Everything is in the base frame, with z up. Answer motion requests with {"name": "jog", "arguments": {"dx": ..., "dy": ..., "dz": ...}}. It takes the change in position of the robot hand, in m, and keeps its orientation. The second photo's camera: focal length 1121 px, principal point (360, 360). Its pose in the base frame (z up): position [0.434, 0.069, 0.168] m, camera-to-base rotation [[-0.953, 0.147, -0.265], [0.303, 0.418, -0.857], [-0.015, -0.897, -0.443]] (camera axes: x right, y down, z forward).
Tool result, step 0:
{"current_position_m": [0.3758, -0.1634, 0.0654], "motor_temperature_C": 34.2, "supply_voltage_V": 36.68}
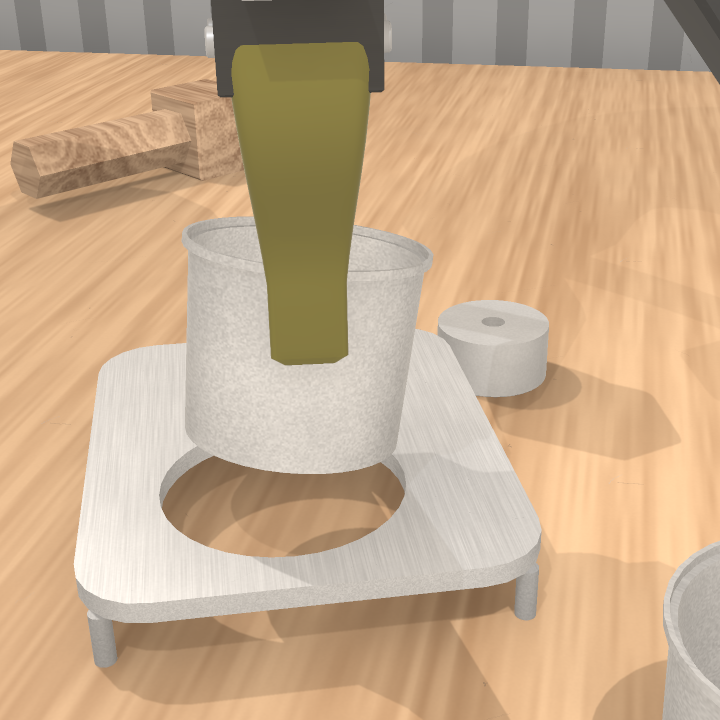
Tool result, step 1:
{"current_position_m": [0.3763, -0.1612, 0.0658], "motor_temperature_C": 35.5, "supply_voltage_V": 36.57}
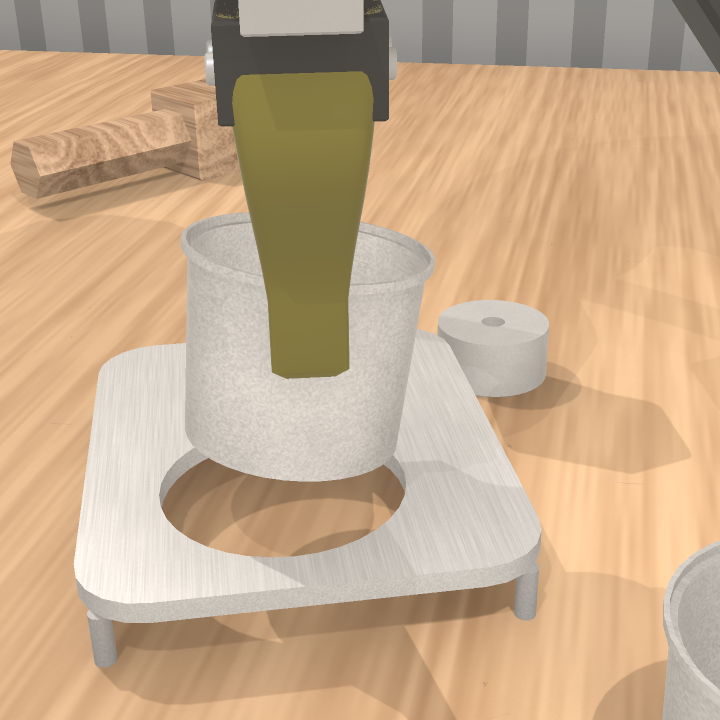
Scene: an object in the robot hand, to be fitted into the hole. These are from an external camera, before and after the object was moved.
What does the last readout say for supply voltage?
36.57 V
